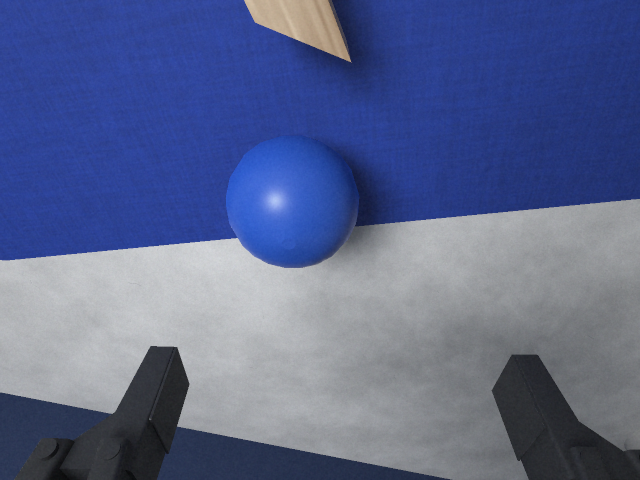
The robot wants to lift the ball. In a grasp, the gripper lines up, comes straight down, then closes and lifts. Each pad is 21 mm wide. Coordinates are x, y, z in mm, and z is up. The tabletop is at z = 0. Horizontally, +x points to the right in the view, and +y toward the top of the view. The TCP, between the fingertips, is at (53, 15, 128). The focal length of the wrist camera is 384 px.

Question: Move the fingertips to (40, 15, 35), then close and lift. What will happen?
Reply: It's held firmly, and lifts cleanly.

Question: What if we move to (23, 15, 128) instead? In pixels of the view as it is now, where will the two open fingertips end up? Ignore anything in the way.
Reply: (90, 365) and (408, 372)

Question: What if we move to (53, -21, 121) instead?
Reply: (209, 403) and (467, 408)
